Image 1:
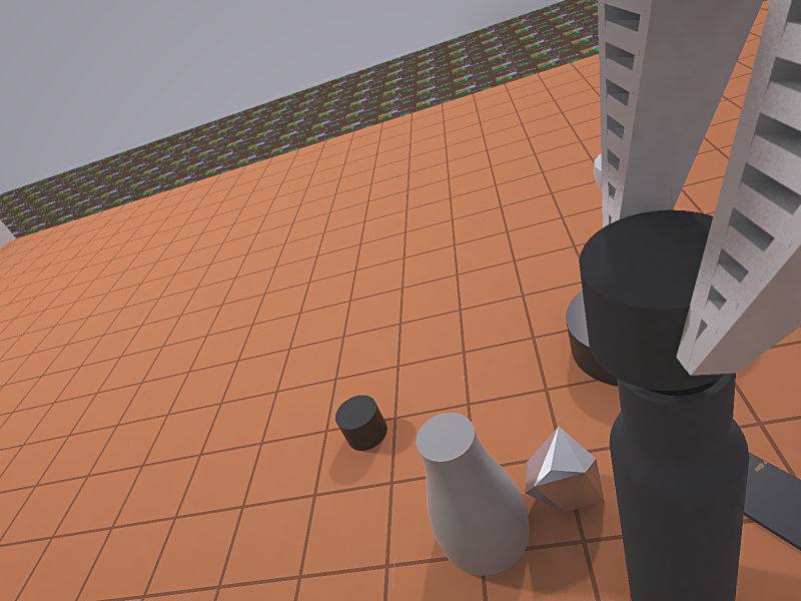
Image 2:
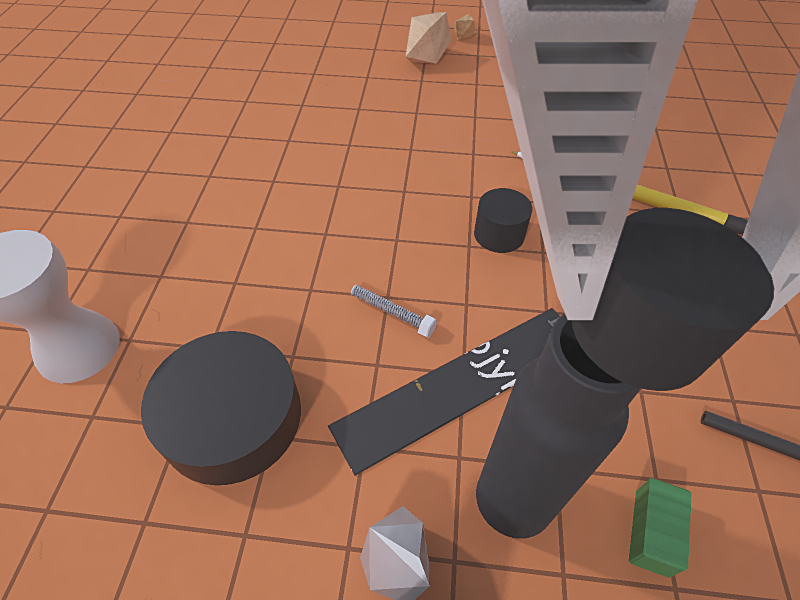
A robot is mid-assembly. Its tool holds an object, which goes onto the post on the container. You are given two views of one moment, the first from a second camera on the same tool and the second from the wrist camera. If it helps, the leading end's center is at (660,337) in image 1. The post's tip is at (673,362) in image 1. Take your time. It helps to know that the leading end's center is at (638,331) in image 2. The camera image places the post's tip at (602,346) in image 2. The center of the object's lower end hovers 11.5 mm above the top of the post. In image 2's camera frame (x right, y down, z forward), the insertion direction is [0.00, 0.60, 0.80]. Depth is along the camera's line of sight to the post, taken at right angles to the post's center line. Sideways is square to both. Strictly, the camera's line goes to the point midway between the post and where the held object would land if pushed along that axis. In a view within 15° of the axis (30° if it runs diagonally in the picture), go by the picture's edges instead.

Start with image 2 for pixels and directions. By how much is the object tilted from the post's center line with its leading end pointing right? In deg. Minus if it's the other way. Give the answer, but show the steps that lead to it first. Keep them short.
Leading end at (638,331)
20 mm back along its center line: (687,267)
If it were straight, that would be at (680,267)
The difference has a component of 6.1 px right
At about 6.23 px/mm, that's 6.1 / 6.23 = 1.0 mm
Its back end leans asin(1.0 / 20) = 3° that way, so its leading end points left
Answer: -3

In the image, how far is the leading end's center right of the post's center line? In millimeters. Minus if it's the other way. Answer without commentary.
4.5

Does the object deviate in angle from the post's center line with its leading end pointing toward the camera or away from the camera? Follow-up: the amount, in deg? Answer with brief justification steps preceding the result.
If it were straight, the object would be seen about 41° from end-on
It's seen about 43° from end-on
Its back end leans 43 - 41 = 2° away from the camera, so its leading end points toward the camera
Answer: toward, 2°

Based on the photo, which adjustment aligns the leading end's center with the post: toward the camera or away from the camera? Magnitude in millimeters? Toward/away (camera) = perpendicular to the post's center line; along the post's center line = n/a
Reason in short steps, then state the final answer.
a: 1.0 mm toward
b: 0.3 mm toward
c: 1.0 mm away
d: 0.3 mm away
Image 2: leading end at (638,331), post at (602,346)
Image 1: leading end at (660,337), post at (673,362)
Let g be the gap along the axis, d the offset away from image 2's camera, and s the offset to the right in image 2
s ≈ 4.5 mm
In image 2 it looks 6.1 mm out along the axis: 0.61 g + 0.79 d - 0.02 s = 6.1
In image 1 it looks 5.0 mm out along the axis: 0.7 g - 0.16 d - 0.7 s = 5.0
Solving: g = 11.4 mm, d = -1.0 mm
Answer: c
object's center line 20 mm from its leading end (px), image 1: (660,260)
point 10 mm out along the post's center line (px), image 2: (617,320)
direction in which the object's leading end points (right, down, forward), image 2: [-0.06, 0.60, 0.80]
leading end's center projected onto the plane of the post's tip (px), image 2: (619,359)
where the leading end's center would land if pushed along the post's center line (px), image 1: (662,376)

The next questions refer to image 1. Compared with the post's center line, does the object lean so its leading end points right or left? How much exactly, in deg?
left, 2°

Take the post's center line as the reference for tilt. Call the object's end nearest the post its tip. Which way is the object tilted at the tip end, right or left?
Left
